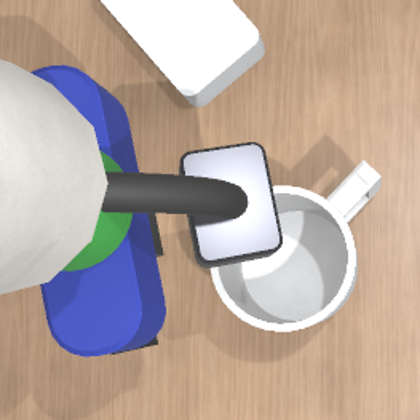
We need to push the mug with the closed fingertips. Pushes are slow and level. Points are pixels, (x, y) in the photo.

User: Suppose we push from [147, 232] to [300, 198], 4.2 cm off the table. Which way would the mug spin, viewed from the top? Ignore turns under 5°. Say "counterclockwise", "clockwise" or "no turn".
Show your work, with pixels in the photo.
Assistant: In the photo, it goes mostly right.
The center of mass is at [300, 254].
The push's line passes above the center of mass.
Pushing right, above the center of mass, turns it clockwise.
Answer: clockwise
